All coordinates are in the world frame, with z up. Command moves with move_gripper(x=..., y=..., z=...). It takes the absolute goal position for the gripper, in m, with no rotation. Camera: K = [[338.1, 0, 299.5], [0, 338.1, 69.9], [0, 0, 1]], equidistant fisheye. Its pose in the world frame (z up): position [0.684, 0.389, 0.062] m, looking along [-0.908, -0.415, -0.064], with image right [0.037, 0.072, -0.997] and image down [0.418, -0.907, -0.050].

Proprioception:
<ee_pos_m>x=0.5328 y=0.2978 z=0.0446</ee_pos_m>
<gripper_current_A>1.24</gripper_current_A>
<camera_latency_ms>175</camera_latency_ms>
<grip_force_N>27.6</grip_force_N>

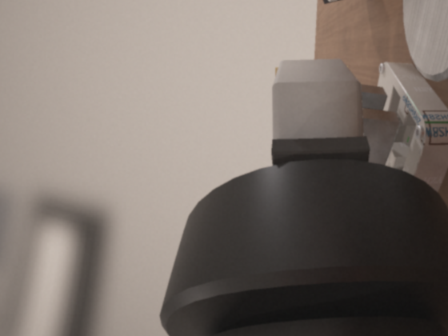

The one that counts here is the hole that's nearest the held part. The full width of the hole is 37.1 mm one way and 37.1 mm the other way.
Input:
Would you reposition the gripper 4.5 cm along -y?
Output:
move_gripper(x=0.5328, y=0.2528, z=0.0446)
